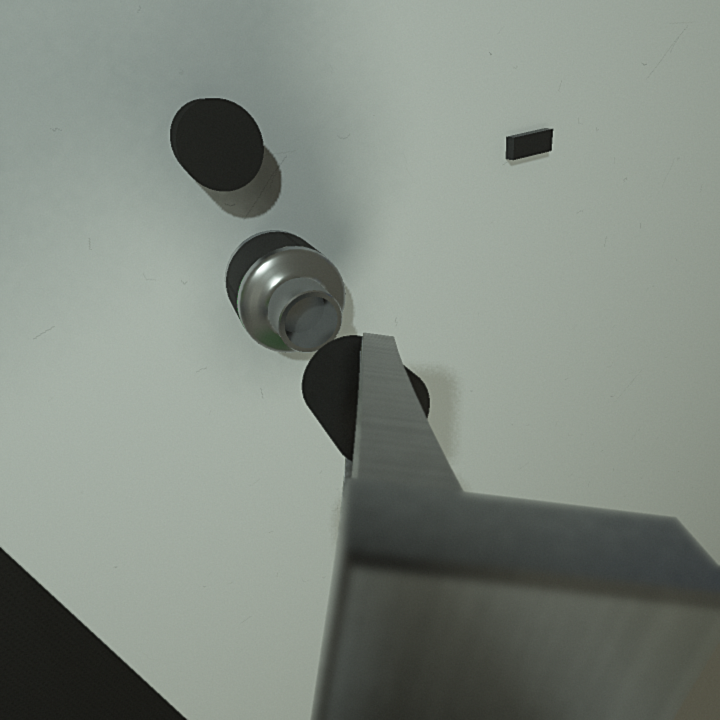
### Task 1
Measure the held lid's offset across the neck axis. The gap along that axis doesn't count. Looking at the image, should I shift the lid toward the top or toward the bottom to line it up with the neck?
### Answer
Shift it toward the top of the image.
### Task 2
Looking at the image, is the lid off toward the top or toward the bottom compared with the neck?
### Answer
It's off toward the bottom of the image.
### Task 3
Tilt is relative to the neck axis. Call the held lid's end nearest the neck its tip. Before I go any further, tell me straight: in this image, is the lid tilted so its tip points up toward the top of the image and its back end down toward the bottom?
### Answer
No
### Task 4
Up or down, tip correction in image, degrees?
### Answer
Up 3°
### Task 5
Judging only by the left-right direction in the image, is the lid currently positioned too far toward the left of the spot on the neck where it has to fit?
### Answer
Yes
